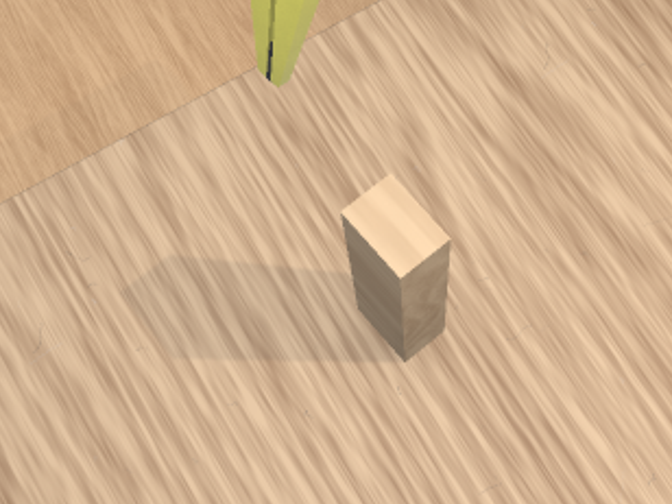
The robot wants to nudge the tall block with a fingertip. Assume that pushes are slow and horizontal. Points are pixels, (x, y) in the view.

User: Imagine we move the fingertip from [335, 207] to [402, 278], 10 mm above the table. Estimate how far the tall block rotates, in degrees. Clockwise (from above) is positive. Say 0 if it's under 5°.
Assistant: 19
